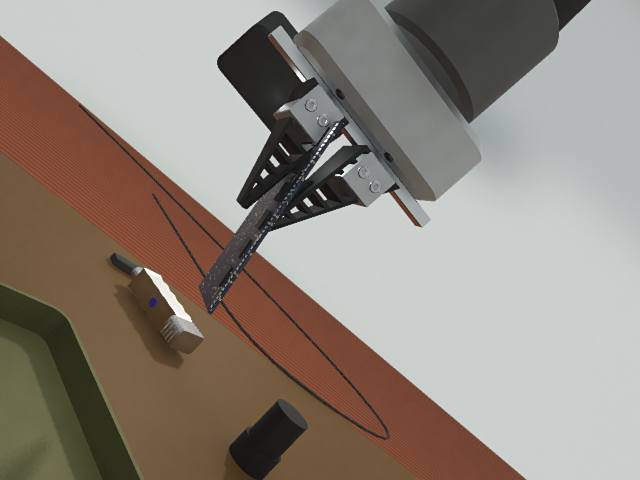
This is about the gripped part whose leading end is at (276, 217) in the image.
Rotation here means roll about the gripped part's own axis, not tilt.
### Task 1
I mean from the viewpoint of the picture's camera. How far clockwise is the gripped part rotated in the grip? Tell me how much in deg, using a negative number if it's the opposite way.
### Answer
-15

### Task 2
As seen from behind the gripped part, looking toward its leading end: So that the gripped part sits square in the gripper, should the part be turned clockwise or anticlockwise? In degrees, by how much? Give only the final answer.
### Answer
anticlockwise, 15°

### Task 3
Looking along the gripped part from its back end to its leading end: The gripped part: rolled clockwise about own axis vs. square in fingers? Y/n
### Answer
yes

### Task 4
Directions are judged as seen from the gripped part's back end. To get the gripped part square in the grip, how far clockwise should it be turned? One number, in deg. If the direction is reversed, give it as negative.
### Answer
-15
